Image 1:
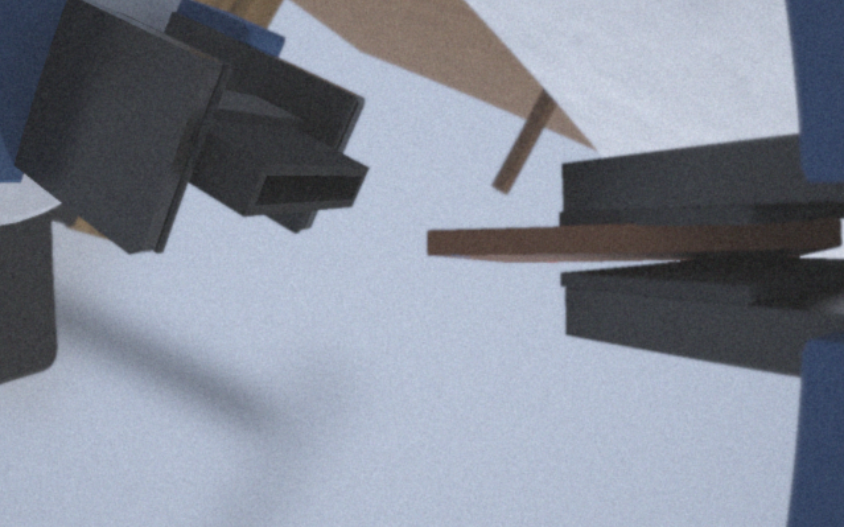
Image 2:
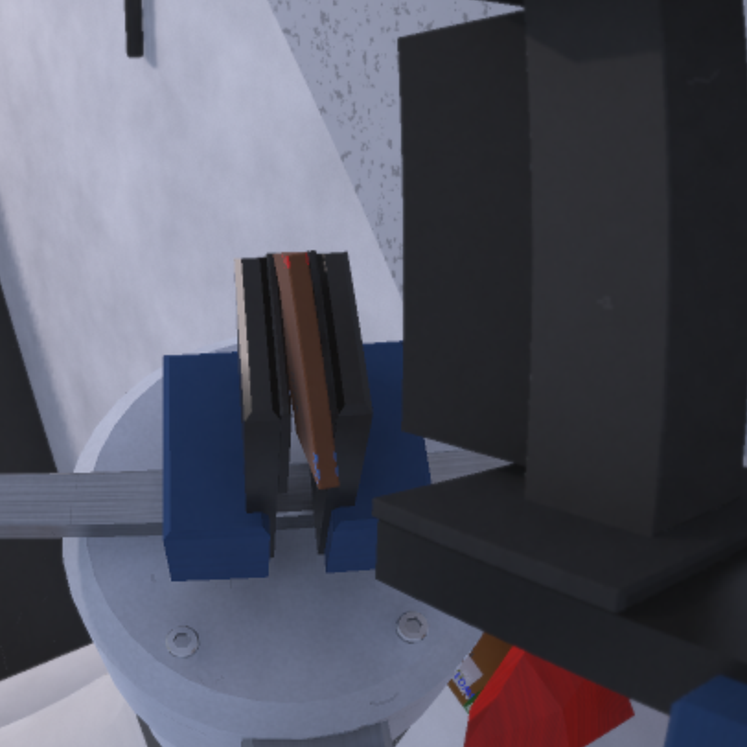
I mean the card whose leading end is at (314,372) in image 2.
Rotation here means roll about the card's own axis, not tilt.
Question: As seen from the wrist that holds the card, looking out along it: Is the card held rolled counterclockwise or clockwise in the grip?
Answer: clockwise

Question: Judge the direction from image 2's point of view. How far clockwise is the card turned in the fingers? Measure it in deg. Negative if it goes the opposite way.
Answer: -5
